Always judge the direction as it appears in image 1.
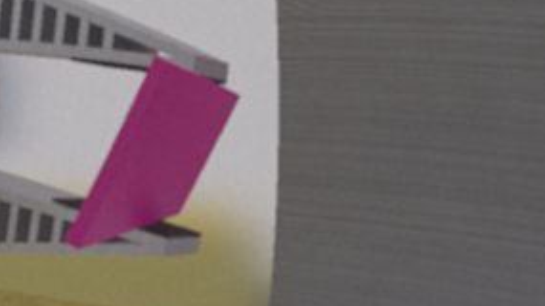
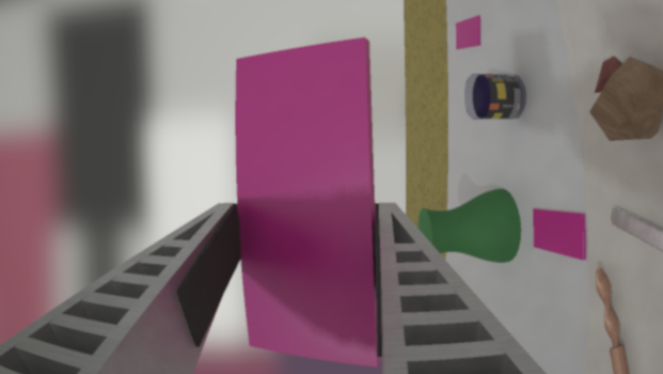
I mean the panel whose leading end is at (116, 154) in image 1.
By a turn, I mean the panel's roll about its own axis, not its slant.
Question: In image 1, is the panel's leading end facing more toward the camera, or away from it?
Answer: Toward

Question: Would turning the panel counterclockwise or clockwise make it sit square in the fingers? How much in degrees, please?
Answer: 17.9° counterclockwise
